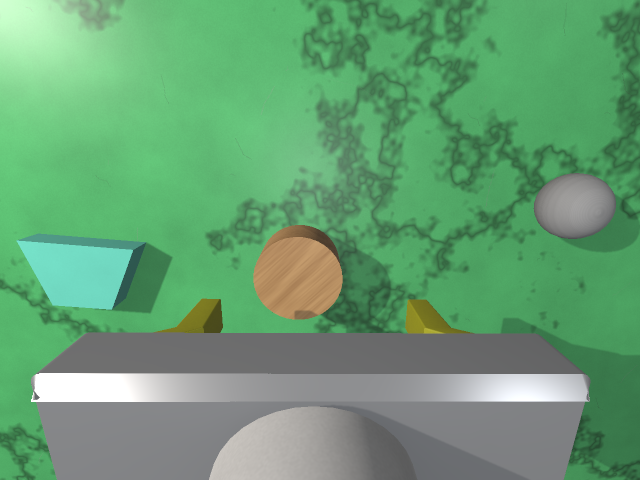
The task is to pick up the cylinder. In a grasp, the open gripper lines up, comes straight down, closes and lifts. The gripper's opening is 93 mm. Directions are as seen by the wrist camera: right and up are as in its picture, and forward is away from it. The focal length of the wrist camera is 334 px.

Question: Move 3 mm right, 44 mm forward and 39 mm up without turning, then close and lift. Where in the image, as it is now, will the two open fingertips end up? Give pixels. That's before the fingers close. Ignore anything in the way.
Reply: (246, 237) and (393, 238)

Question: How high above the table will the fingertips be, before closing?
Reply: 15 mm

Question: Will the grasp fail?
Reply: Yes.

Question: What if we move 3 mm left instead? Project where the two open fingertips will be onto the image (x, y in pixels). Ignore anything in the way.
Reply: (215, 313) and (399, 314)

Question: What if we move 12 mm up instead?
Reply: (221, 289) and (406, 290)

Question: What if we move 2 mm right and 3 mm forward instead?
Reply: (227, 312) and (408, 313)

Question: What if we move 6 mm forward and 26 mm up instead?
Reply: (225, 261) and (403, 262)

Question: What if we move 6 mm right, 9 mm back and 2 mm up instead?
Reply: (228, 313) and (424, 314)

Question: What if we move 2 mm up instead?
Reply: (221, 309) and (406, 310)

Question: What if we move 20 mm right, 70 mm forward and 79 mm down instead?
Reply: (278, 403) and (408, 403)
